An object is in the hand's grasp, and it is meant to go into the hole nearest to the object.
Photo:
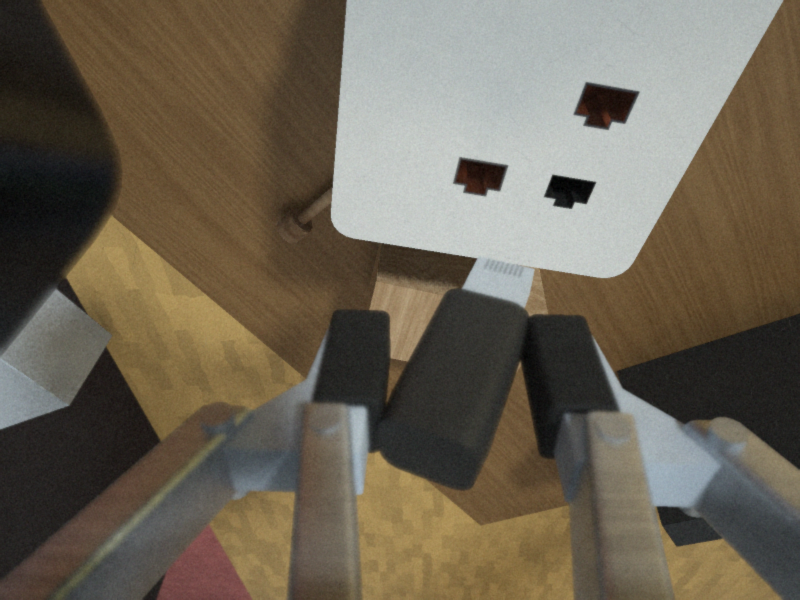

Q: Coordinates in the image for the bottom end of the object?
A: (504, 274)
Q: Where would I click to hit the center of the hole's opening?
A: (480, 174)
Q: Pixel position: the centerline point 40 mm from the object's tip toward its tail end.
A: (440, 422)
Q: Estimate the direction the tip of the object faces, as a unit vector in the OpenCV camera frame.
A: [0.38, -0.62, 0.68]
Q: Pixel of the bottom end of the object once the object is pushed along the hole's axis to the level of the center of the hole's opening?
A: (492, 171)
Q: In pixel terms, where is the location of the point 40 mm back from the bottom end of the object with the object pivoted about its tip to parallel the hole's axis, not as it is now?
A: (524, 440)
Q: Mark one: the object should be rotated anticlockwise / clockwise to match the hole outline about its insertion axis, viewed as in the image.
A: clockwise
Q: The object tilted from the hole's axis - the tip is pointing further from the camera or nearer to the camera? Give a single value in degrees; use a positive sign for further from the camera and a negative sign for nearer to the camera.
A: 4
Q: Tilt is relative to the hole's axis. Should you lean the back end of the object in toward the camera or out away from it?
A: away
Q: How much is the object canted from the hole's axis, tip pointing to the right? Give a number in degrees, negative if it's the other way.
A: 18
